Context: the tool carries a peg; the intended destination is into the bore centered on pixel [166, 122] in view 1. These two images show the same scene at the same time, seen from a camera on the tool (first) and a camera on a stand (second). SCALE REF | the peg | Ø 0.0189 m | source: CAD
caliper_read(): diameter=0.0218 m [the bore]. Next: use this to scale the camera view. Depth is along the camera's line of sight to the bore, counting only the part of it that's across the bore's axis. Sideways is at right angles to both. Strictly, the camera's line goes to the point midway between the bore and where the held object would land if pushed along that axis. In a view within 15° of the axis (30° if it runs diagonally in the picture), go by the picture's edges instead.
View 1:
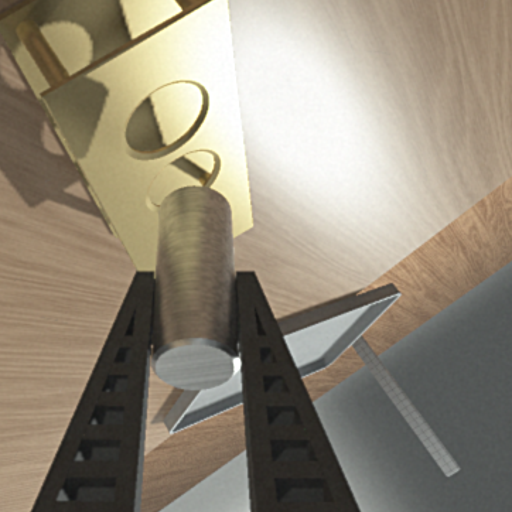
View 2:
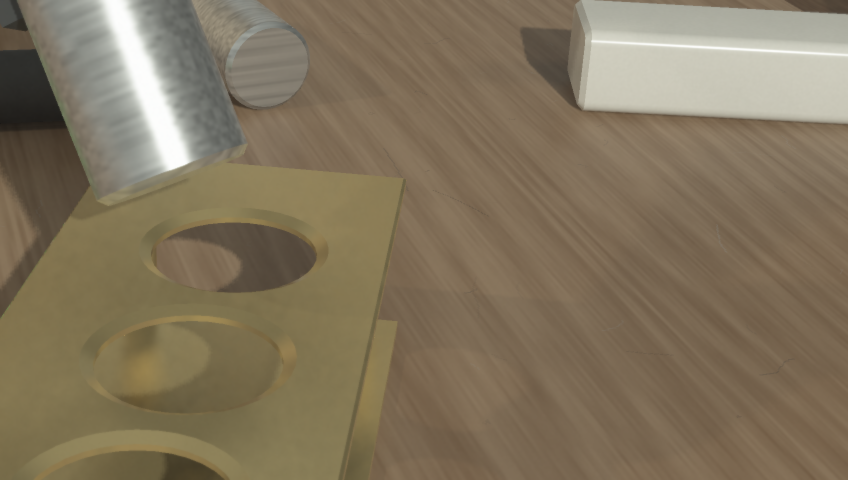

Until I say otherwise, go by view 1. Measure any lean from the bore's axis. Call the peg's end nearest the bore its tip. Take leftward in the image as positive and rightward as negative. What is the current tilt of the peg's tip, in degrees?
-21.7°
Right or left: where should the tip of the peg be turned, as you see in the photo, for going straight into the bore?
left
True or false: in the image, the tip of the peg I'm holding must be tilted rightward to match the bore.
False
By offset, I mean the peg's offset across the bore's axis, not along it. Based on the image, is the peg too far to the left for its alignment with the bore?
Yes
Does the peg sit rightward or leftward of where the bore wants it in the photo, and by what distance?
Leftward, 6.9 mm
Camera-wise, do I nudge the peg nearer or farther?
nearer
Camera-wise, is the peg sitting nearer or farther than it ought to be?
farther
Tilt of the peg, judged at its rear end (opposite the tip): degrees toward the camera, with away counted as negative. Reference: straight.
25.7°
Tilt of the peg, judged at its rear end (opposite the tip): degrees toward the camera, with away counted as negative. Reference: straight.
25.7°
